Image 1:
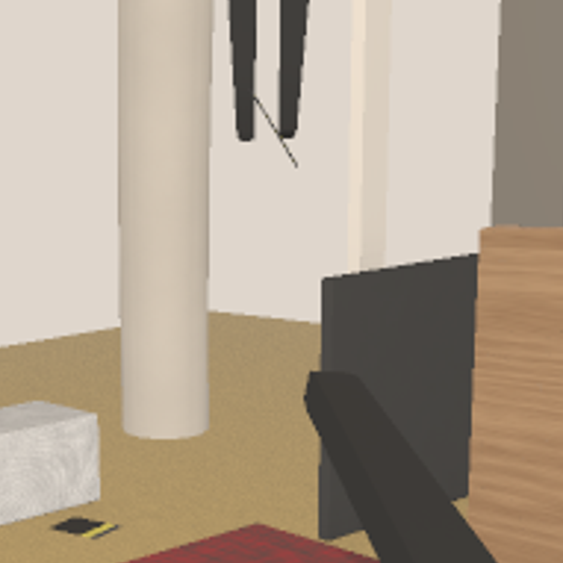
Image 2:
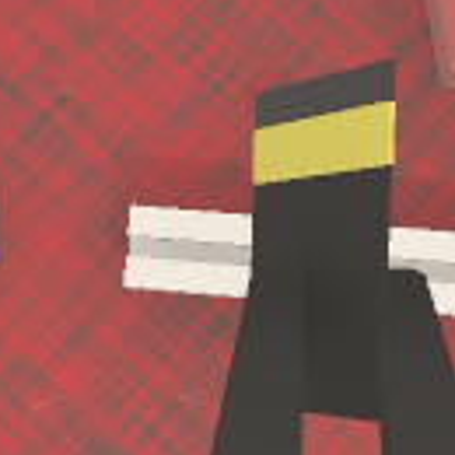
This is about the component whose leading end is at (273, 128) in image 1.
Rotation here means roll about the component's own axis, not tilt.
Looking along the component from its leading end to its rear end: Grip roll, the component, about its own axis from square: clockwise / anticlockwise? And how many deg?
30° anticlockwise
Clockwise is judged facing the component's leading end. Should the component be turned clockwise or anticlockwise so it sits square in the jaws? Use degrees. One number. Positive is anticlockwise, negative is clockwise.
-30
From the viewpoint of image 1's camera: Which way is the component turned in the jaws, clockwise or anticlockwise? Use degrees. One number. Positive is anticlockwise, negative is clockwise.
30
